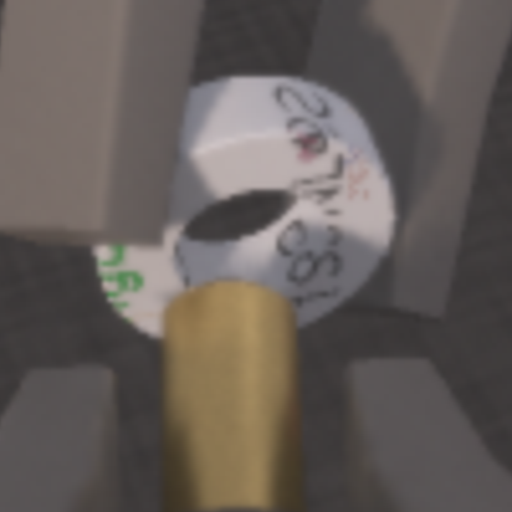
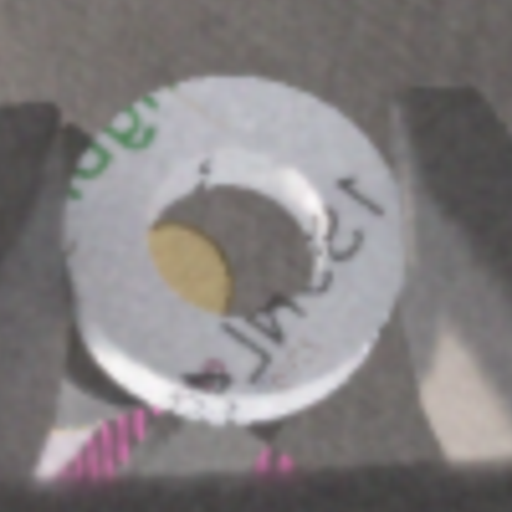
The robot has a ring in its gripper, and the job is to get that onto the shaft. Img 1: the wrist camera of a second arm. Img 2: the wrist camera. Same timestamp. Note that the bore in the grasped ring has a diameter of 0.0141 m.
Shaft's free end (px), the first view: [228, 312]
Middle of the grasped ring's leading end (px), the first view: [250, 246]
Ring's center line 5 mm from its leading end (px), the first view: [237, 206]
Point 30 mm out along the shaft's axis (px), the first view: [221, 48]
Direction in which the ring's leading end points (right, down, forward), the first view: [0.24, 0.70, -0.68]
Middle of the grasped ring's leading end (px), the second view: [227, 264]
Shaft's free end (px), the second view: [171, 284]
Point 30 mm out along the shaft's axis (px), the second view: [238, 236]
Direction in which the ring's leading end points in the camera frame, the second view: [-0.11, 0.49, 0.87]
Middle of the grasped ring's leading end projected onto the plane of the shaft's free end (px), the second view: [208, 276]
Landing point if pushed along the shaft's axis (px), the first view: [253, 329]
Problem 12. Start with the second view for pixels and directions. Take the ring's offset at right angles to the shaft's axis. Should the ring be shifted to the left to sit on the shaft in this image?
Yes
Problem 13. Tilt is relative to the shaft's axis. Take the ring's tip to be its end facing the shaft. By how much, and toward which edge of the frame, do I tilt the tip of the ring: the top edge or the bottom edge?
13° toward the top edge
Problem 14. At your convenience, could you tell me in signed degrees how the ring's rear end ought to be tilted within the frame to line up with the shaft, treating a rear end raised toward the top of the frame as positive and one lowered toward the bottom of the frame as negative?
-13°
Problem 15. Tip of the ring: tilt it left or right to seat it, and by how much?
Left by 5°
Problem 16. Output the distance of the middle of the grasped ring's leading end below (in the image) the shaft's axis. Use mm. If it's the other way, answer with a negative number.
-0.7
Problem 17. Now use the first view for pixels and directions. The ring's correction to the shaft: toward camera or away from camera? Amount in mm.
Toward camera, 2.6 mm.
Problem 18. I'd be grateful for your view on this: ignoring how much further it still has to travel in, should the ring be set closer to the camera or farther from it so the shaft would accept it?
closer
